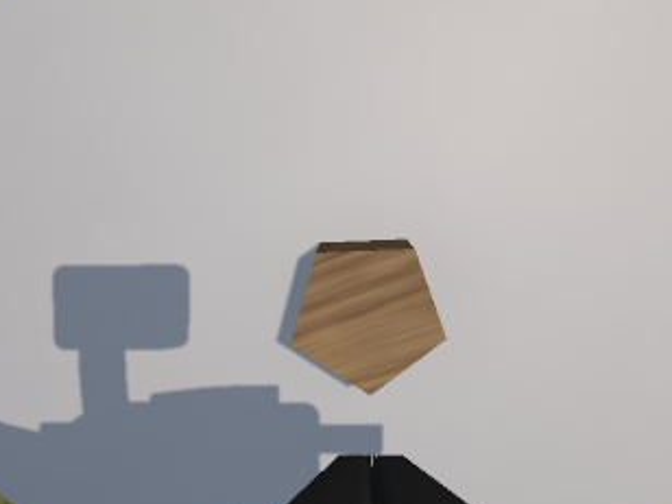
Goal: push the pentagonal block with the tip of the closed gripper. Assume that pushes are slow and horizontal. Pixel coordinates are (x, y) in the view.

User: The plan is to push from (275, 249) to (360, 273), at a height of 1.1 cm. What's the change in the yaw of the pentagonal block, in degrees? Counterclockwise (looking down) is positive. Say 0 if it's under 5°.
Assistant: -27
